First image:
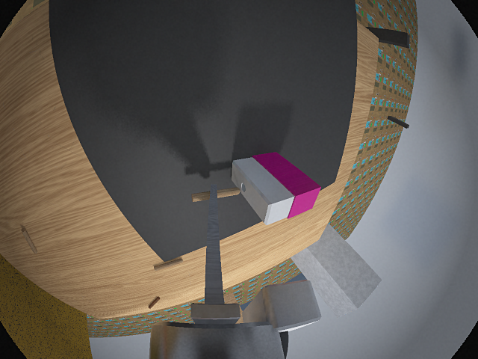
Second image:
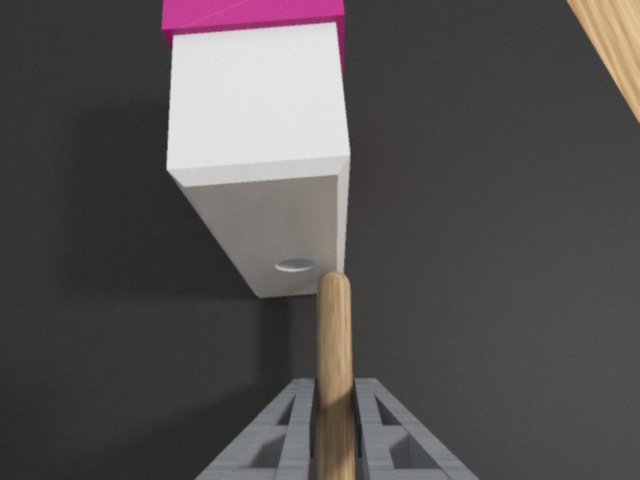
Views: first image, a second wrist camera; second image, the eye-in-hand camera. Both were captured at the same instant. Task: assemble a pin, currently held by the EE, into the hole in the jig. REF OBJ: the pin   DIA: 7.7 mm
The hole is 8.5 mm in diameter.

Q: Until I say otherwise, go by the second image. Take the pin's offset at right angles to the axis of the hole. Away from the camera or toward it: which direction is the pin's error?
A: Away from the camera.
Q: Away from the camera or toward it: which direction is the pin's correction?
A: Toward the camera.
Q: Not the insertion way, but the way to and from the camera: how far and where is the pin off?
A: 6 mm too far from the camera
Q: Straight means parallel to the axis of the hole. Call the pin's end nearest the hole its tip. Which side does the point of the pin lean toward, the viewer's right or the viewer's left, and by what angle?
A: The viewer's right, 4°
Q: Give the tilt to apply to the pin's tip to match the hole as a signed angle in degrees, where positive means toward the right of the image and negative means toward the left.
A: -4°
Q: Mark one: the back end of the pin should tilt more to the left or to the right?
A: right
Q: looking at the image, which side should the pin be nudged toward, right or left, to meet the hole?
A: left
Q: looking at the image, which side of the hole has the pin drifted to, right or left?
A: right
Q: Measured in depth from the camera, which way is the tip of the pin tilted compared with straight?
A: Toward the camera
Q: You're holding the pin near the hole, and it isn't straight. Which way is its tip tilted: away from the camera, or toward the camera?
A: toward
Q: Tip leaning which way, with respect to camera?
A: Toward the camera.
